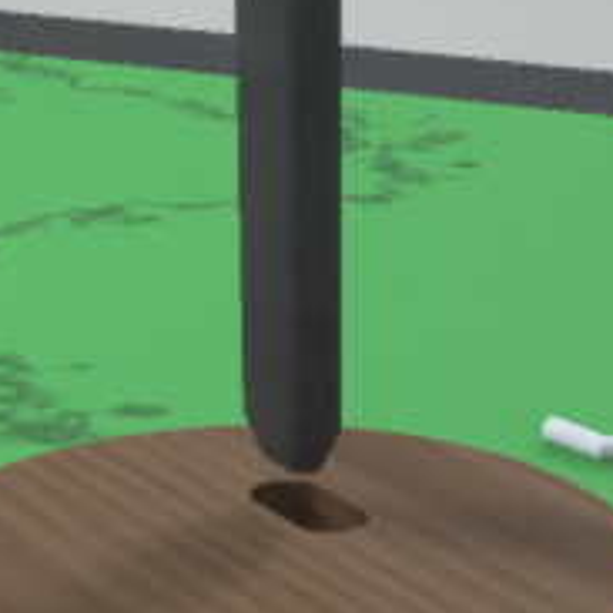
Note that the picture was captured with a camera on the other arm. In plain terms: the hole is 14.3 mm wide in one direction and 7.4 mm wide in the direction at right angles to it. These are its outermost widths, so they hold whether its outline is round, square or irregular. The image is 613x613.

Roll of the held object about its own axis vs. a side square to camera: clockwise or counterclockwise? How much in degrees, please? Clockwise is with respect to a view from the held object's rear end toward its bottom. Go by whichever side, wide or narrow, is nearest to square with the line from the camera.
Counterclockwise, 32 degrees
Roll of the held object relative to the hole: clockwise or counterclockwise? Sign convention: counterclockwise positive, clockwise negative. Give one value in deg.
-2
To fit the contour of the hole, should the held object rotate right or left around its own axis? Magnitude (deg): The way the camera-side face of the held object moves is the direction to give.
Right, 2 degrees
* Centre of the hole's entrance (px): [308, 505]
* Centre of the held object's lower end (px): [291, 461]
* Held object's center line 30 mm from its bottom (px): [288, 138]
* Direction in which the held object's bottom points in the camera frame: [-0.03, 0.90, 0.44]
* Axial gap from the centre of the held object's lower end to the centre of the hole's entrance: 4.4 mm
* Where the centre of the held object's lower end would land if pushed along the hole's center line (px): [291, 505]
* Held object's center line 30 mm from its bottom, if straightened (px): [288, 138]
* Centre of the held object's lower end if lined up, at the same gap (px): [308, 461]
